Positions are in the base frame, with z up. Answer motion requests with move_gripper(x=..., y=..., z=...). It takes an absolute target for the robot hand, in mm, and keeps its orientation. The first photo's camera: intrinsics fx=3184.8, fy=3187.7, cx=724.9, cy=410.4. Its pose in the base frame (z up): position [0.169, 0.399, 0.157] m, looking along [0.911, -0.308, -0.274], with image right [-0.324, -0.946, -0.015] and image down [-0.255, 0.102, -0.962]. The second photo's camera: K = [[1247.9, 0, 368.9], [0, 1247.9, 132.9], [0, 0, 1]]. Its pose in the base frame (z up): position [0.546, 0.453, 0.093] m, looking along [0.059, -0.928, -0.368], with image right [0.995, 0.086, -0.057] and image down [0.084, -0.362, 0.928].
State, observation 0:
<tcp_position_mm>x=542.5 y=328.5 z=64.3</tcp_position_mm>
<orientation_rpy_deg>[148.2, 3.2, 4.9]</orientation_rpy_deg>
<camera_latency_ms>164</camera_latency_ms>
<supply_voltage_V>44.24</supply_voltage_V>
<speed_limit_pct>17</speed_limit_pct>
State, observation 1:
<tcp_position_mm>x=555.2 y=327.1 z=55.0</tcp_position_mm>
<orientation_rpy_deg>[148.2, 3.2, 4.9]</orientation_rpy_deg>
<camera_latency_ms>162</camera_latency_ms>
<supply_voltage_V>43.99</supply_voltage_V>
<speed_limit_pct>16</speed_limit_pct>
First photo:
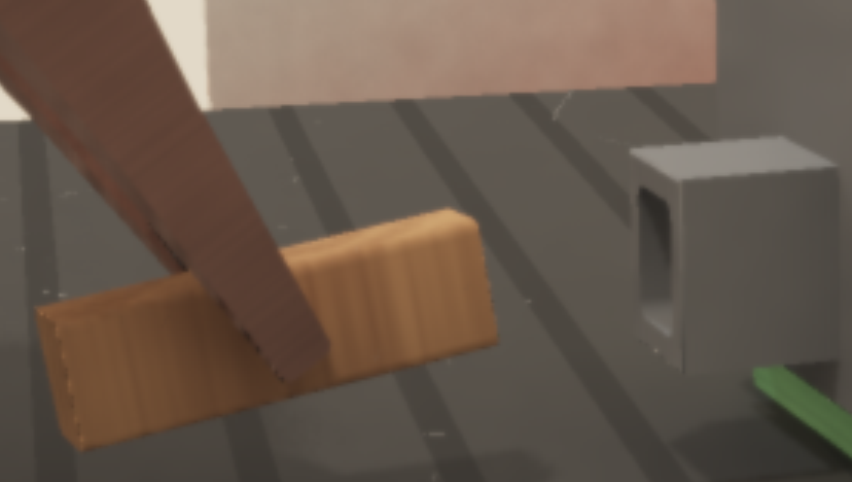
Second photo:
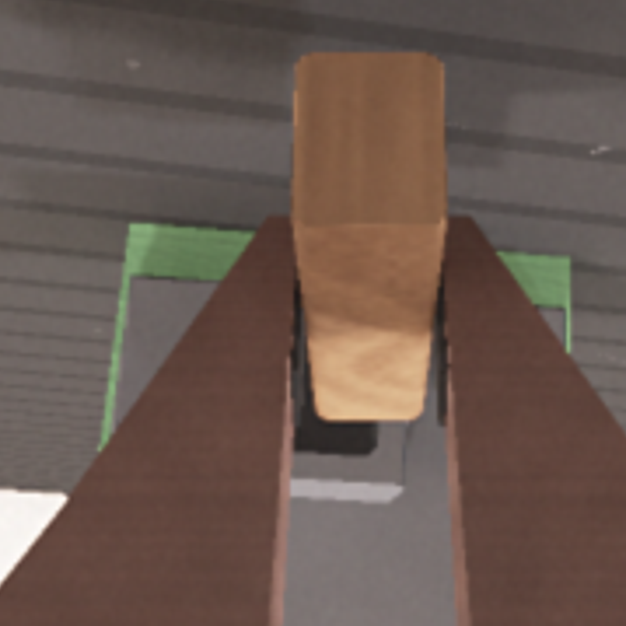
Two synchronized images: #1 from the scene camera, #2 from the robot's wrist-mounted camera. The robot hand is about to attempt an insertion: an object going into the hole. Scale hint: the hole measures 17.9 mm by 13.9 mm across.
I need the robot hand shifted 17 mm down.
move_gripper(x=555.2, y=327.1, z=38.0)
